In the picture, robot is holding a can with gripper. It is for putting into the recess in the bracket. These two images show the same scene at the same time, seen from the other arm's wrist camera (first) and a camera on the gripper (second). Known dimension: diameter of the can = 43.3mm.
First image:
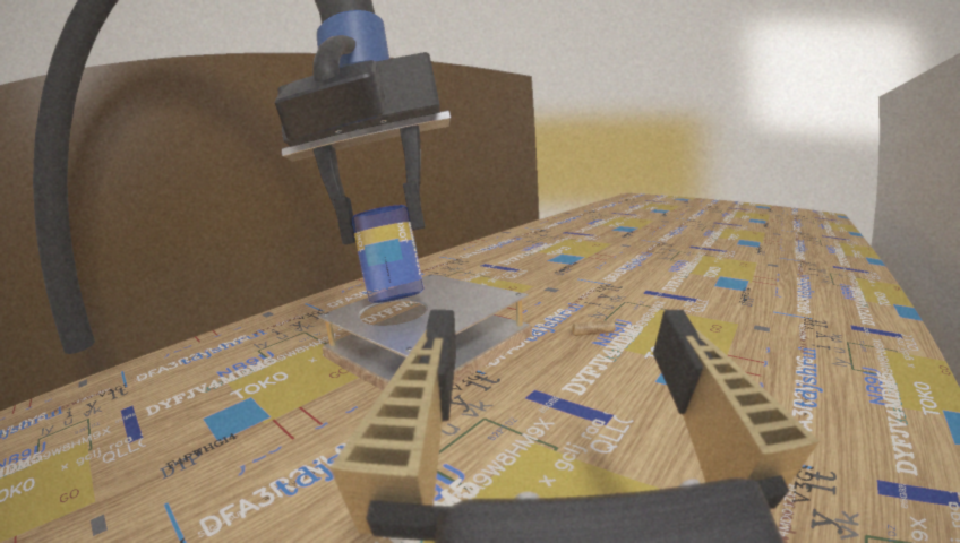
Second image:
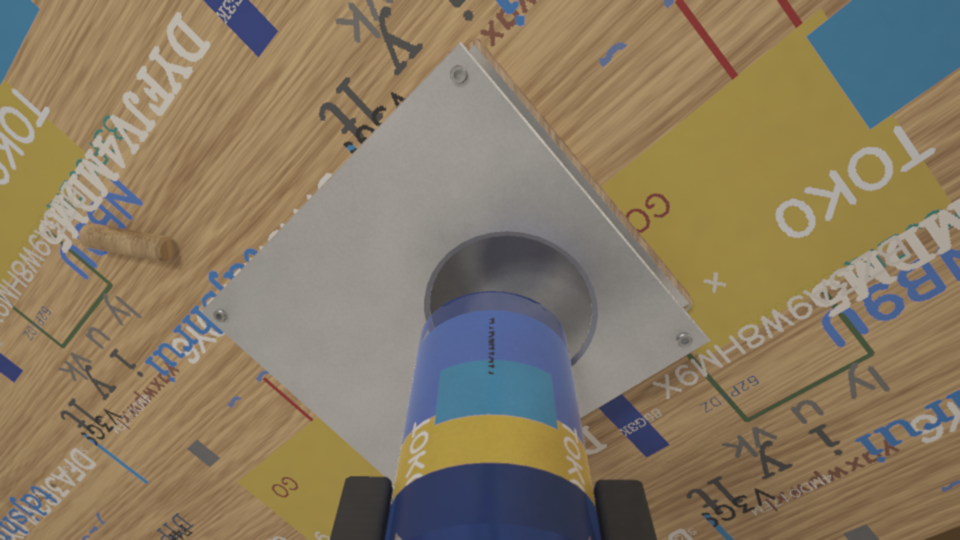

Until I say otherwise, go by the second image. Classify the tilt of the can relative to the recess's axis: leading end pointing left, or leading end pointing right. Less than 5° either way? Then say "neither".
Left

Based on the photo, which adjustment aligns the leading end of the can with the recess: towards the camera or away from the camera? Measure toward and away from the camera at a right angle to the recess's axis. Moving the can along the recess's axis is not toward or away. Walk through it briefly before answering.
The second image: leading end at (492, 344), recess at (508, 314)
The first image: leading end at (396, 297), recess at (392, 311)
Let g be the gap along the axis, d the offset away from the second image's camera, and s the offset to the right in the second image
s ≈ -3.1 mm
In the second image it looks 9.6 mm out along the axis: 0.47 g + 0.88 d + 0.02 s = 9.6
In the first image it looks 10.0 mm out along the axis: 0.93 g + 0.34 d + 0.09 s = 10.0
Solving: g = 8.7 mm, d = 6.3 mm
So: Towards

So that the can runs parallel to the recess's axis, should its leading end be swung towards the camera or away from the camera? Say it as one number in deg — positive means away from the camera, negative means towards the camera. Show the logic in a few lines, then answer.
If it were straight, the can would be seen about 32° from end-on
It's seen about 44° from end-on
Its tail end leans 44 - 32 = 12° away from the camera, so its leading end points towards the camera
So: +12
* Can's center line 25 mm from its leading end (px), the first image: (390, 264)
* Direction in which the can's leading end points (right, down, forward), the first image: [0.20, 0.98, 0.07]
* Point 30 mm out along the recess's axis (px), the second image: (499, 369)
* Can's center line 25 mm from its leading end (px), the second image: (492, 412)
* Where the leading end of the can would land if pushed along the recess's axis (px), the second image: (495, 329)
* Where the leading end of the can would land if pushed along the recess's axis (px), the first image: (398, 307)
